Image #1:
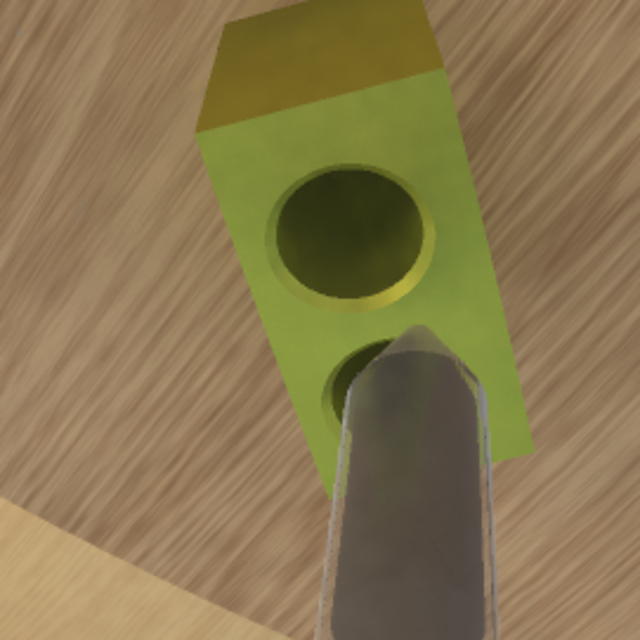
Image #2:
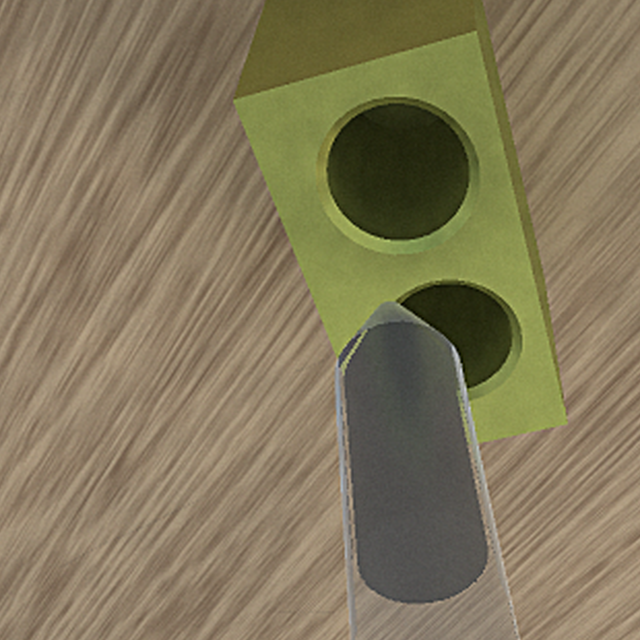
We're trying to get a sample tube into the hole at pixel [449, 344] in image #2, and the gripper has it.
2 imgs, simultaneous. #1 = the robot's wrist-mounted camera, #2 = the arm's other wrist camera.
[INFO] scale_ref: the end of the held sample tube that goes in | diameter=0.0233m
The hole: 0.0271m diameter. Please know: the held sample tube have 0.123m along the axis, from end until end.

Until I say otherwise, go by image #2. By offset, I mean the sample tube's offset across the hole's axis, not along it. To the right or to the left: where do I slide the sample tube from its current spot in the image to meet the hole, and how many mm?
To the right, 12.2 mm
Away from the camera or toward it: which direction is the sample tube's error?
Toward the camera.
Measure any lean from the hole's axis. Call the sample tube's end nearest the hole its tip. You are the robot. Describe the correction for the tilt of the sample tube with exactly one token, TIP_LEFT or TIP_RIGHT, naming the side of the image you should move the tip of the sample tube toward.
TIP_RIGHT
